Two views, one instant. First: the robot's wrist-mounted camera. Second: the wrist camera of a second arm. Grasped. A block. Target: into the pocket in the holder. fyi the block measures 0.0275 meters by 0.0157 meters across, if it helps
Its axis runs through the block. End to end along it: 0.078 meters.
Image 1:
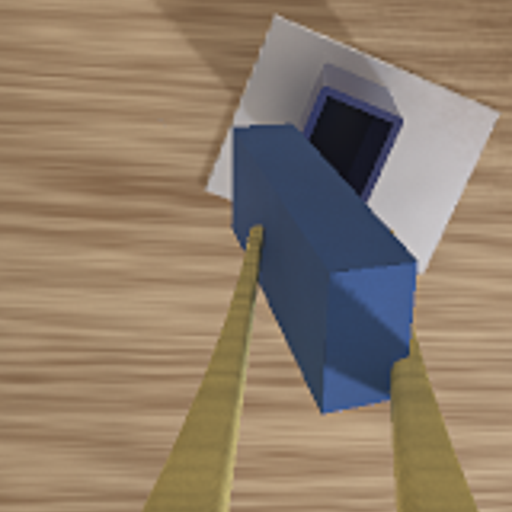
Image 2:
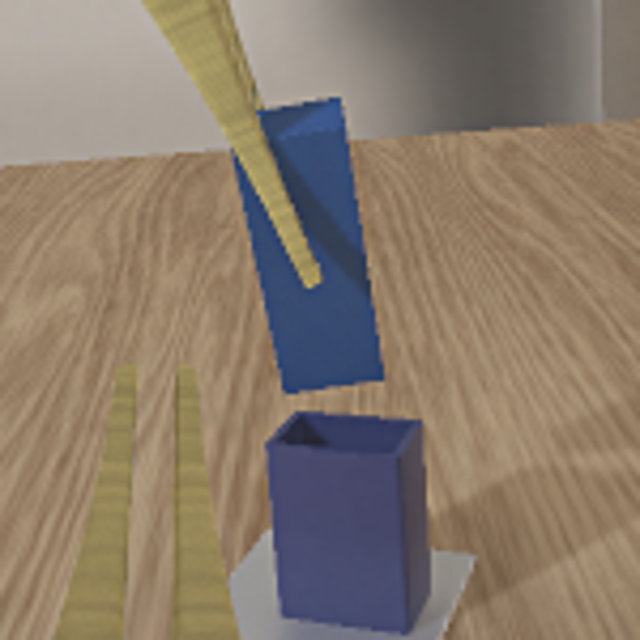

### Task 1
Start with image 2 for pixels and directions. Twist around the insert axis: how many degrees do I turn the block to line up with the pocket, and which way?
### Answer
20.7°, clockwise
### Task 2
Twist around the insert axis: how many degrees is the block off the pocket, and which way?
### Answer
20.7°, counterclockwise
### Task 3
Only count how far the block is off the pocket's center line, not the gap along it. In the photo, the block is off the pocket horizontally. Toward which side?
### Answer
The left side
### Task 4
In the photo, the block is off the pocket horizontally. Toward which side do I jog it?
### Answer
The right side
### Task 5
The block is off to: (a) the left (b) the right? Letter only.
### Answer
a
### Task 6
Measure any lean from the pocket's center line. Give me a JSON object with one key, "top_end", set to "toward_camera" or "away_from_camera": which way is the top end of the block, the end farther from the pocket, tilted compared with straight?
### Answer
{"top_end": "toward_camera"}
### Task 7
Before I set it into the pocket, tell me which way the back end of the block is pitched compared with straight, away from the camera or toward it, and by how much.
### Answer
Toward the camera by 18.9°
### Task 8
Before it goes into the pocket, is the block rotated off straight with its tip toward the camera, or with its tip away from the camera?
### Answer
It's rotated with its tip away from the camera.
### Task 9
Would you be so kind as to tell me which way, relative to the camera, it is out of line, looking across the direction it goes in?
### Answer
Away from the camera
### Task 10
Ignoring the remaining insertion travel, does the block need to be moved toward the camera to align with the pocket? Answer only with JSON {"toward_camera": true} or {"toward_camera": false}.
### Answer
{"toward_camera": true}
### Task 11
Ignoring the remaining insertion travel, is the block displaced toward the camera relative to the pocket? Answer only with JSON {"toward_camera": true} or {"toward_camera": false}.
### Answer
{"toward_camera": false}
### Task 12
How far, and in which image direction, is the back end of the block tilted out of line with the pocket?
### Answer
5.0° to the left
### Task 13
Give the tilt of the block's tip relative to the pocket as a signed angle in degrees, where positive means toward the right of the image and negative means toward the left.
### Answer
+5.0°
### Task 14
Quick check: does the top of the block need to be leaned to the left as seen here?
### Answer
No.
